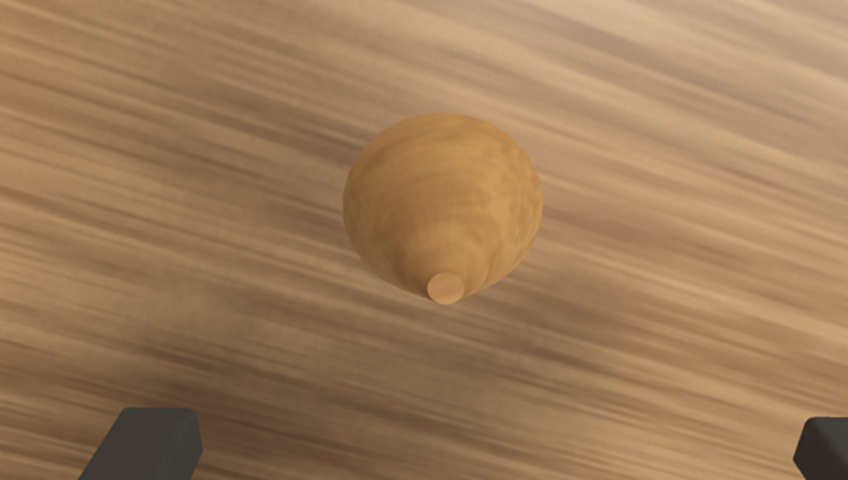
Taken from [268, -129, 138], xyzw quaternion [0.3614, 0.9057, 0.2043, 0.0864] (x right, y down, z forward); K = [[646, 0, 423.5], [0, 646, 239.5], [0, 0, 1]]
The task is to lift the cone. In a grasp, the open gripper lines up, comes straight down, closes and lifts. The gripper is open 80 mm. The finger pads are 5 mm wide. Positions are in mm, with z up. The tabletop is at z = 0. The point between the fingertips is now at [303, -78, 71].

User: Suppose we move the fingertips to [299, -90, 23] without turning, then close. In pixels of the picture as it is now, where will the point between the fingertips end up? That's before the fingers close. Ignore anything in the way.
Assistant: [451, 211]

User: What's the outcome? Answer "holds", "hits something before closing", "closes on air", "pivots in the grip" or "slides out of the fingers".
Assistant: slides out of the fingers

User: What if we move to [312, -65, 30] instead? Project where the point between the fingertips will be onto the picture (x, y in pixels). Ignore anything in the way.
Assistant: [486, 348]

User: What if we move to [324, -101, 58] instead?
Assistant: [283, 358]
